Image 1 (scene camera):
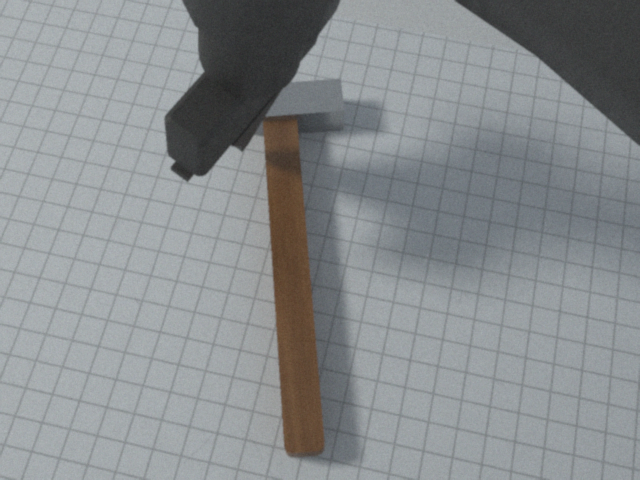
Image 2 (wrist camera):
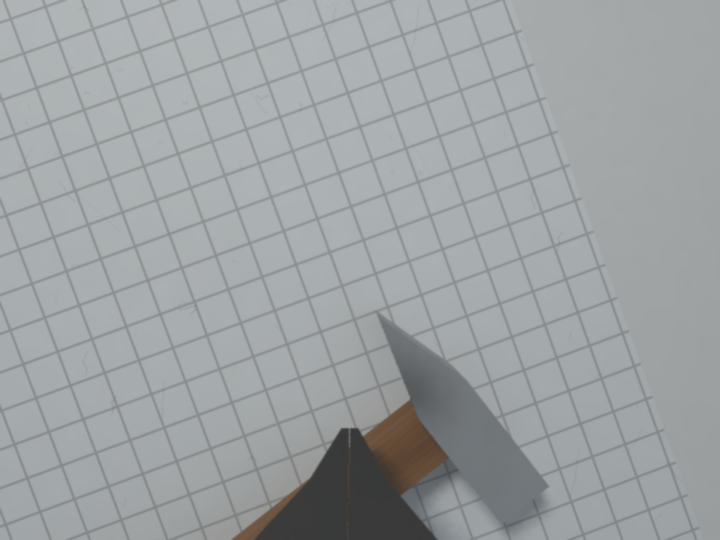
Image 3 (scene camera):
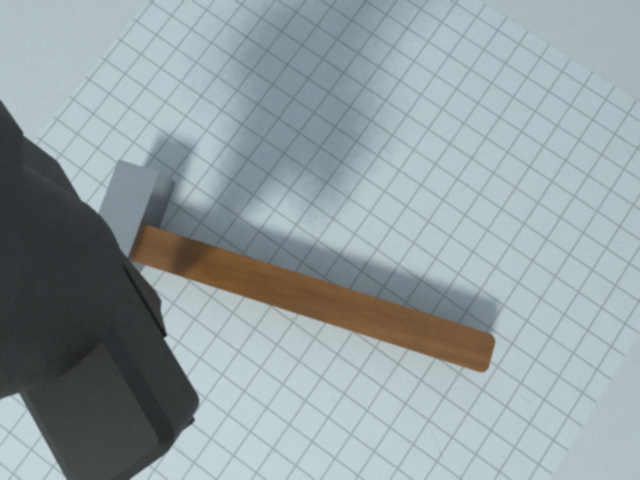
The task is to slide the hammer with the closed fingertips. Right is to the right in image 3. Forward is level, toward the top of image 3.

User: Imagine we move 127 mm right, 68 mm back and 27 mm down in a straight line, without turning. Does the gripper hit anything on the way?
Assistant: No
